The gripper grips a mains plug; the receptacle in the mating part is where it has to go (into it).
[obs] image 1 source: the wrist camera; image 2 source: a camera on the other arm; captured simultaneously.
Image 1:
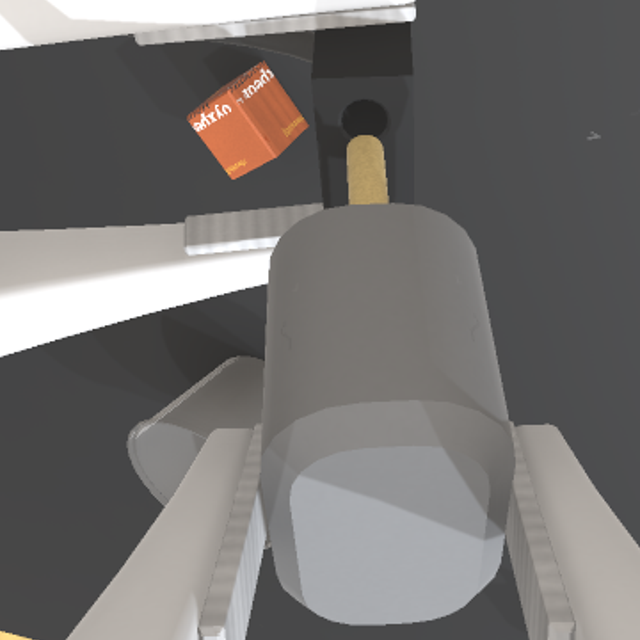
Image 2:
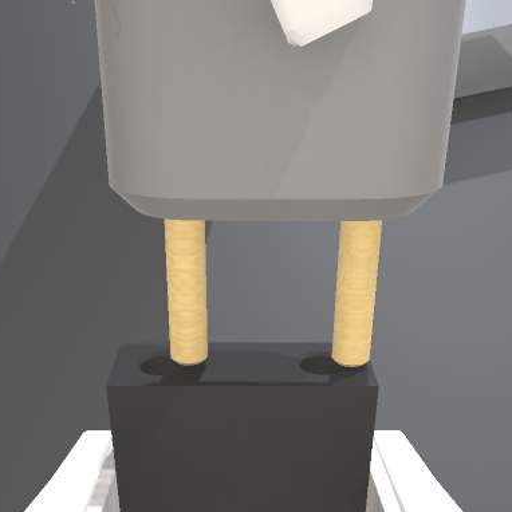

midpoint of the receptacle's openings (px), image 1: (367,189)
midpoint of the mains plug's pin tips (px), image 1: (366,212)
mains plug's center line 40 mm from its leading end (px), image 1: (384,464)
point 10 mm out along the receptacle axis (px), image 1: (367,239)
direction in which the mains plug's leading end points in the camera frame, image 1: [-0.06, -0.72, 0.69]
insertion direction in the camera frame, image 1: [-0.01, -0.72, 0.69]
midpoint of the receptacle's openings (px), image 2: (242,362)
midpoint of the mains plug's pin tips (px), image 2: (269,360)
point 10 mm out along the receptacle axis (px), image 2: (242,282)
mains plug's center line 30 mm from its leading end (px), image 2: (275,82)
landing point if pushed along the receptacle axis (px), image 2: (269,364)
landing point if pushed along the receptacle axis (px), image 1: (366,210)

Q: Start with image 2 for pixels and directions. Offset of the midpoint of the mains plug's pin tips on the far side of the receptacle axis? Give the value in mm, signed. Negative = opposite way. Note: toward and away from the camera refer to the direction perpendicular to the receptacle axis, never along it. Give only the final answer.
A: -0.3

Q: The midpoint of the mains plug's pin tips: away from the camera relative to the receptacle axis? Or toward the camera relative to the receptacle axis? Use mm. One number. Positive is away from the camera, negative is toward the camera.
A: -0.3

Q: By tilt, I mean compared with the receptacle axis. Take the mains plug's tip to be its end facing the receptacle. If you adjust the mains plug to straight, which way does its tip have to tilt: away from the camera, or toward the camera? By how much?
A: Away from the camera, 3 degrees

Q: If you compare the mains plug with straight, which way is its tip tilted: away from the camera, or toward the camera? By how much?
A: Toward the camera, 3 degrees

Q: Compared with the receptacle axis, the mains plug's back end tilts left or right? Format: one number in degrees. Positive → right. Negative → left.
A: 0

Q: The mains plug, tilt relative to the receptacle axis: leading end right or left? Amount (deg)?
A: 0 deg

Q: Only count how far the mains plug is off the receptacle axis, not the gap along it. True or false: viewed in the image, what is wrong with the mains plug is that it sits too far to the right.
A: True

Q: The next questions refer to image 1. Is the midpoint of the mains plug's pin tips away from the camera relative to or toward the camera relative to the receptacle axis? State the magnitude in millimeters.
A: away, 3.2 mm

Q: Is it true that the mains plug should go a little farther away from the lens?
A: No
